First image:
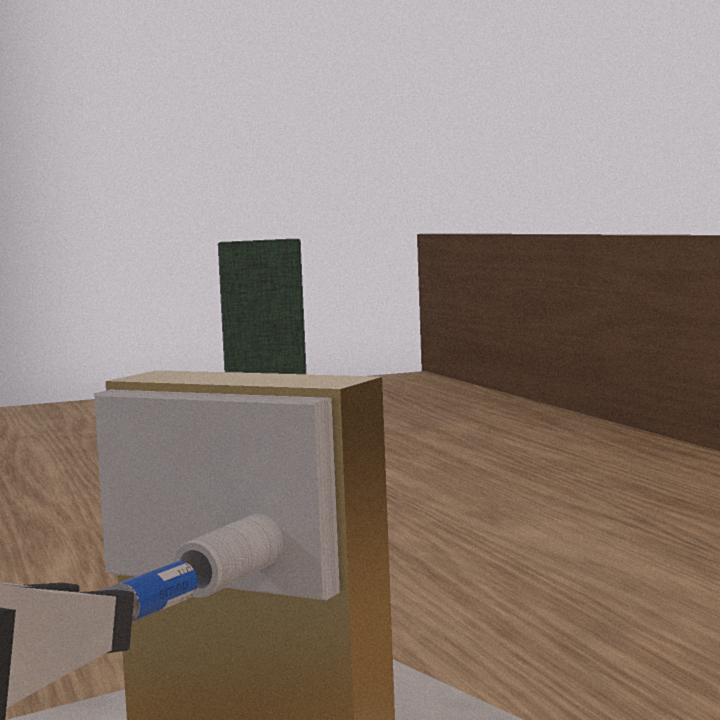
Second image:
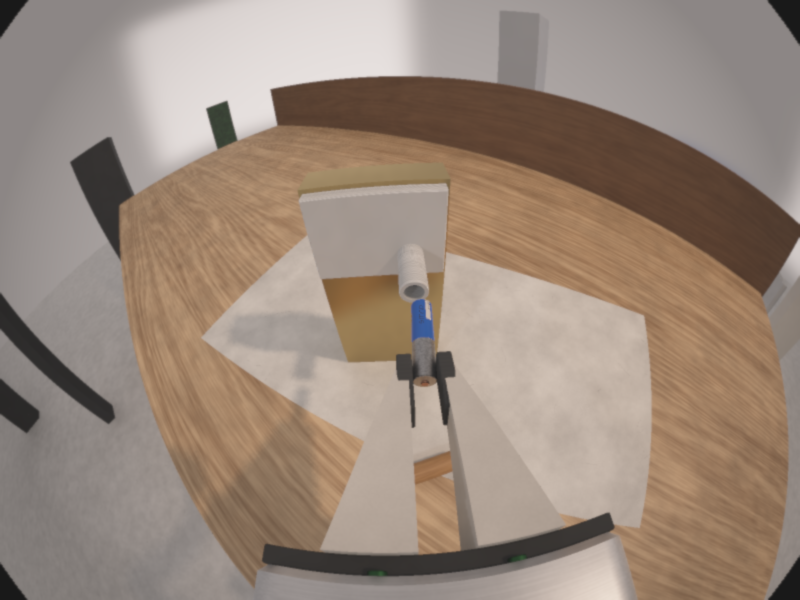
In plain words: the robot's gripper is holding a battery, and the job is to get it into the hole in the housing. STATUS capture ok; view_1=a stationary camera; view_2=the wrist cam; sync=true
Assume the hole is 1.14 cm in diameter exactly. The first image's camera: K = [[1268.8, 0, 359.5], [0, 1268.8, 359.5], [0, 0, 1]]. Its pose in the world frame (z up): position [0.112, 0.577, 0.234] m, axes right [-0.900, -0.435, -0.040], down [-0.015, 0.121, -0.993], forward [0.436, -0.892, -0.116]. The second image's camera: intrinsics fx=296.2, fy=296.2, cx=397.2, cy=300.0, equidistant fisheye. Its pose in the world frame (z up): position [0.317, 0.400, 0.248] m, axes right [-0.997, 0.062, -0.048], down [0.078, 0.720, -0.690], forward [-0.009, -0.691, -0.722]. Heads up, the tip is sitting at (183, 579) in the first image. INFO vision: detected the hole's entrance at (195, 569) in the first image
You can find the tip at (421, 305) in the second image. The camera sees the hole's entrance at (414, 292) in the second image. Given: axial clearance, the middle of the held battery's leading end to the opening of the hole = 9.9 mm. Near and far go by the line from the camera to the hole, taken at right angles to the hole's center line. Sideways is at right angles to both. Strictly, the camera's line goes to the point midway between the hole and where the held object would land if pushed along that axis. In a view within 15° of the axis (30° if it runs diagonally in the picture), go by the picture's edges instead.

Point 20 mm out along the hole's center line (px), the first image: (151, 589)
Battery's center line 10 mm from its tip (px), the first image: (159, 589)
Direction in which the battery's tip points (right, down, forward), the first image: [0.50, -0.10, 0.86]
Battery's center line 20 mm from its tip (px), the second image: (422, 336)
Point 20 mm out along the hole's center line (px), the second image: (416, 321)
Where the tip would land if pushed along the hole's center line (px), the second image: (419, 292)
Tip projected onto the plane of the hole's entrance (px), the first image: (204, 570)

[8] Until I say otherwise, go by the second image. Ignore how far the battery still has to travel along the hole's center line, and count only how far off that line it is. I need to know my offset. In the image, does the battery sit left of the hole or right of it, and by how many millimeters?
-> Right of it, 3.0 mm

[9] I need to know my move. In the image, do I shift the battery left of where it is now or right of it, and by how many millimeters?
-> Left of it, 3.0 mm

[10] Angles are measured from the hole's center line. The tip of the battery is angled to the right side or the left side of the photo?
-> It is angled to the right side.

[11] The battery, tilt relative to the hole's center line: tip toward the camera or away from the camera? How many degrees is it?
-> 1 degree away

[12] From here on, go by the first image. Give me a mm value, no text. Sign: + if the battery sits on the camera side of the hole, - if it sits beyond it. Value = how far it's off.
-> 2.8

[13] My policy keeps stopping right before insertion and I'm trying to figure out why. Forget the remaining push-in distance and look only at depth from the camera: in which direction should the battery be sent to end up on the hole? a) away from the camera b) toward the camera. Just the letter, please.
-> a
